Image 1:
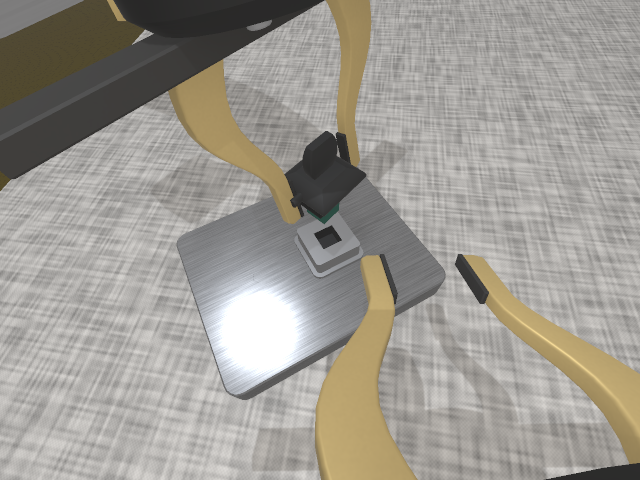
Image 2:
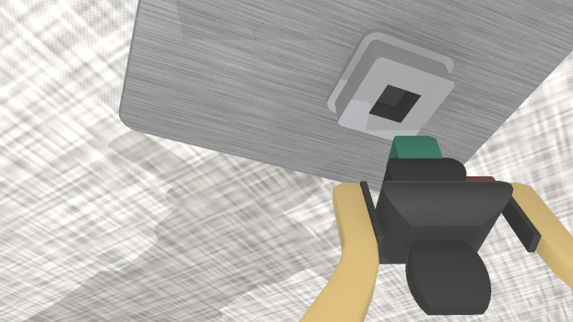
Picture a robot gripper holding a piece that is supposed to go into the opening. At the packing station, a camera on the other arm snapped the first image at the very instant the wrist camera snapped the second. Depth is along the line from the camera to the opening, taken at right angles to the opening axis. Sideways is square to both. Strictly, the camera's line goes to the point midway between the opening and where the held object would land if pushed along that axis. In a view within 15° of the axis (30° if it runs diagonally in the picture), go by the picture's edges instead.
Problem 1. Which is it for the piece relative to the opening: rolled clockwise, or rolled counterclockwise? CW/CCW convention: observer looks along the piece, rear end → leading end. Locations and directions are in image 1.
counterclockwise
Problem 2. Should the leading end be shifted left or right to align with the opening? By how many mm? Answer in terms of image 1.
right, 1.4 mm
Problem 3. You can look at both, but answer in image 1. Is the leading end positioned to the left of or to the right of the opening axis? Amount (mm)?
left, 1.4 mm
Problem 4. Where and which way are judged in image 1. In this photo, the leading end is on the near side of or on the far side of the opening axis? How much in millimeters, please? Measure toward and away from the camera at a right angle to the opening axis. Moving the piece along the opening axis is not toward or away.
far side, 0.4 mm
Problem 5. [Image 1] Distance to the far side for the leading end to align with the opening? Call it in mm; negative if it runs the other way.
-0.4
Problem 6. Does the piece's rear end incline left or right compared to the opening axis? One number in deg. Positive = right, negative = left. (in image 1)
0
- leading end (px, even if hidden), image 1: (323, 213)
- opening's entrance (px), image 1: (327, 236)
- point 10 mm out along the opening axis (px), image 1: (327, 224)
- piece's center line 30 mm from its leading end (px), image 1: (320, 160)
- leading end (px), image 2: (408, 147)
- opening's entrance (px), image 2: (394, 104)
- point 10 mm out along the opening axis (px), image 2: (403, 130)
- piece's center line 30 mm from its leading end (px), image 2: (443, 265)
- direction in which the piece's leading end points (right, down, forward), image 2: [-0.03, -0.72, 0.69]
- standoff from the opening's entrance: 17.3 mm
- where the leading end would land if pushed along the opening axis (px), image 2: (393, 100)
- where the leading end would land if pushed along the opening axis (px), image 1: (324, 236)
